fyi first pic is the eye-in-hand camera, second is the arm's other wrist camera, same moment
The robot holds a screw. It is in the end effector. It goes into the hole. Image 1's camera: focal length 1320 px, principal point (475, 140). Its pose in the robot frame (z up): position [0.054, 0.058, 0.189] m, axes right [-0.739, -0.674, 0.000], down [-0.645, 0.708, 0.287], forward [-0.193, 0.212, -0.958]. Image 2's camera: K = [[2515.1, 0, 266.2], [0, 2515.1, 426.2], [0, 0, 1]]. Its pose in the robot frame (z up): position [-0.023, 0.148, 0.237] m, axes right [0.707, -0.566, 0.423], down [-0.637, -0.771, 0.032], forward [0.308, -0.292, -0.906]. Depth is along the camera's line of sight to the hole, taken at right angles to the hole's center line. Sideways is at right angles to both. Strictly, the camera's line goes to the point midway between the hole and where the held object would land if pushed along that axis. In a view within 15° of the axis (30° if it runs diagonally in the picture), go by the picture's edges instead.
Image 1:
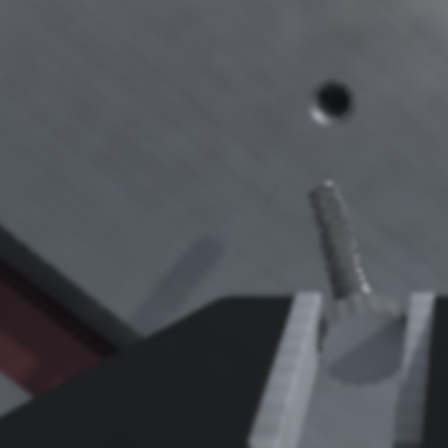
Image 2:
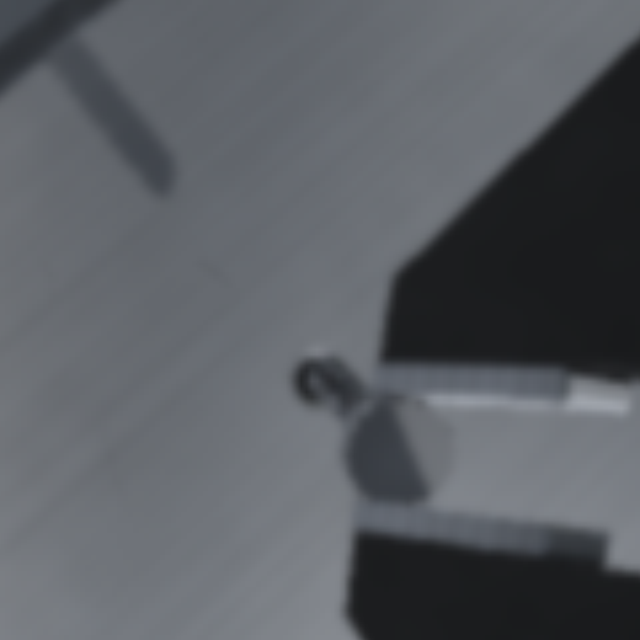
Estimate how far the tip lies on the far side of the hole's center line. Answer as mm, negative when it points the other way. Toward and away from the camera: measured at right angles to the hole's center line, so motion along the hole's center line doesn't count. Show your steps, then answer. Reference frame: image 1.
Image 1: tip at (324, 194), hole at (332, 103)
Image 2: tip at (327, 375), hole at (318, 378)
Let g be the gap along the axis, d the offset away from image 1's camera, and s the offset to the right in image 1
s ≈ 2.2 mm
In image 1 it looks 7.9 mm out along the axis: 0.28 g + 0.96 d - 0.03 s = 7.9
In image 2 it looks 0.6 mm out along the axis: 0.44 g - 0.79 d - 0.42 s = 0.6
Solving: g = 12.1 mm, d = 4.8 mm
Answer: 4.8
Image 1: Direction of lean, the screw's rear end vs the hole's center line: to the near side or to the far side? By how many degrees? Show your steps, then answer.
Tip at (324, 194)
20 mm back along its center line: (360, 327)
If it were straight, that would be at (294, 281)
The difference has a component of 27.1 px to the far side
At about 12.14 px/mm, that's 27.1 / 12.14 = 2.2 mm
Its rear end leans asin(2.2 / 20) = 6° that way, so its tip points to the near side
Answer: 6 degrees to the far side
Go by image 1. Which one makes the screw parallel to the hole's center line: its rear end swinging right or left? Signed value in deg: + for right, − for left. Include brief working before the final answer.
Tip at (324, 194)
20 mm back along its center line: (360, 327)
If it were straight, that would be at (294, 281)
The difference has a component of 78.5 px right
At about 13.19 px/mm, that's 78.5 / 13.19 = 6.0 mm
Its rear end leans asin(6.0 / 20) = 17° that way, so its tip points left
Answer: -17
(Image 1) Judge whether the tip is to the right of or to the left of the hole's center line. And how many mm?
2.2 mm right
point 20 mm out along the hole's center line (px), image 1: (306, 166)
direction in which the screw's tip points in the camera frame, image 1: [-0.24, -0.47, 0.85]
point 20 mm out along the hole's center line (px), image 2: (446, 383)
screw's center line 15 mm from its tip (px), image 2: (374, 425)
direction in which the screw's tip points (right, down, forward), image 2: [-0.18, -0.24, 0.95]
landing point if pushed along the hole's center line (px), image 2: (256, 373)
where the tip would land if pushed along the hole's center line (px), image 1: (337, 154)
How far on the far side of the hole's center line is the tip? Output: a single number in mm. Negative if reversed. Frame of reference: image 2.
-5.2
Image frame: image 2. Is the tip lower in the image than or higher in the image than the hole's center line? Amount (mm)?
0.3 mm higher
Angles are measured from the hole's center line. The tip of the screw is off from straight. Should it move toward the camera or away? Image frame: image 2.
toward
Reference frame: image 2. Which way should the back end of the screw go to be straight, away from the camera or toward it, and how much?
Away from the camera, 14 degrees.
